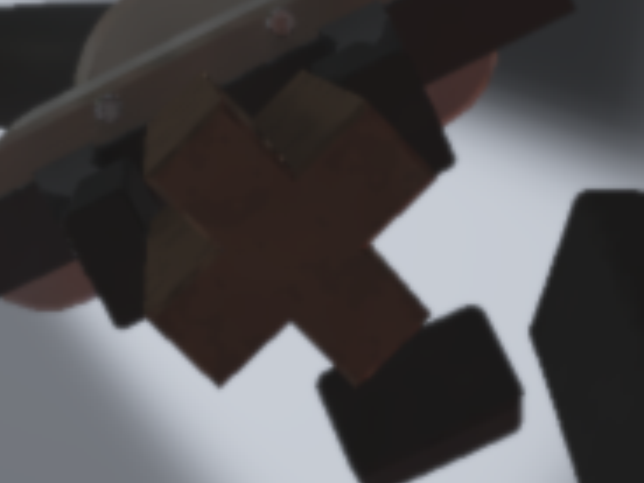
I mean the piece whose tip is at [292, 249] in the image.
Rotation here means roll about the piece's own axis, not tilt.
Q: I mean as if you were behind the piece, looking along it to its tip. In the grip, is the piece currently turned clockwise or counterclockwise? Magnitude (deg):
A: 19° clockwise

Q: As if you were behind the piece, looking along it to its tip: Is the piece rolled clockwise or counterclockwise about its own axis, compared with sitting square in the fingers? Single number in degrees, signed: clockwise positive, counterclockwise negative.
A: 19

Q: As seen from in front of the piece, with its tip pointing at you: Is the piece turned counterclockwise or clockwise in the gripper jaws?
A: counterclockwise

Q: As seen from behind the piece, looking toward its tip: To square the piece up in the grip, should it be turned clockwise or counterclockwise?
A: counterclockwise
